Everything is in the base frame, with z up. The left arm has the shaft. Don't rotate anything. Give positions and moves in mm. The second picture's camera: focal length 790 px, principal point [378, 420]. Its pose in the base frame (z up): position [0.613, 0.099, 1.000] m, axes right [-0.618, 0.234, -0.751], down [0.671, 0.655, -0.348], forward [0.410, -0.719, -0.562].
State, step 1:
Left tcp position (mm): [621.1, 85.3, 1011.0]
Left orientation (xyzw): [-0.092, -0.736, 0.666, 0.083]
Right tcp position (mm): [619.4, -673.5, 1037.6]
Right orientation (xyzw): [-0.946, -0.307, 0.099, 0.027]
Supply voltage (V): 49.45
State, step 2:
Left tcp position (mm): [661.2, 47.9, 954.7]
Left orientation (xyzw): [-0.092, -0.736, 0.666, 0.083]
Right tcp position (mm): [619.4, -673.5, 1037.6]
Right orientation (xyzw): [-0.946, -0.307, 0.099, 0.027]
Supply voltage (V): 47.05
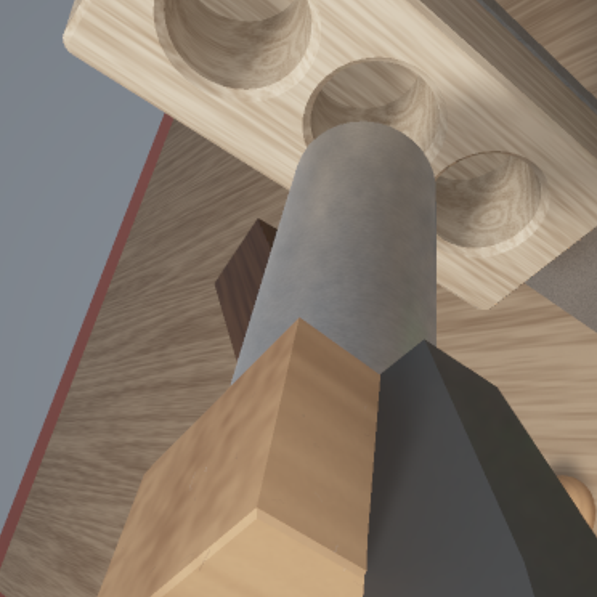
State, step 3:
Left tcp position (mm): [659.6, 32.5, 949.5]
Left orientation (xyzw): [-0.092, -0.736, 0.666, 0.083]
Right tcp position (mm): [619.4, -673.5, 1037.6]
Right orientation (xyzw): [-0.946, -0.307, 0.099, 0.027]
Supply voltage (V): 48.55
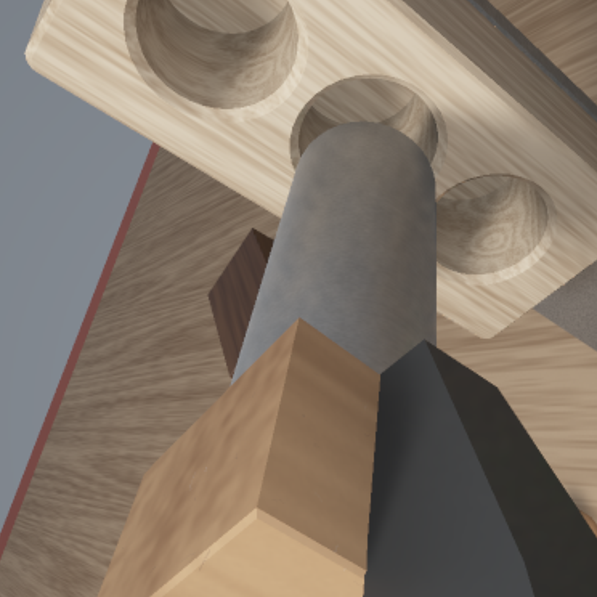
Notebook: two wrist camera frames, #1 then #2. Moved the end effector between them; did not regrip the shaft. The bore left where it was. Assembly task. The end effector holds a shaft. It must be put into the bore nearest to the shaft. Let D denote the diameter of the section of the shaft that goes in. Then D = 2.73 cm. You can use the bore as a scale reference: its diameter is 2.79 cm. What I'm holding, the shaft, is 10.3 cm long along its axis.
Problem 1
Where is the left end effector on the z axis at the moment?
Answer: 949.5 mm
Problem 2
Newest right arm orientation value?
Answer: [-0.946, -0.307, 0.099, 0.027]
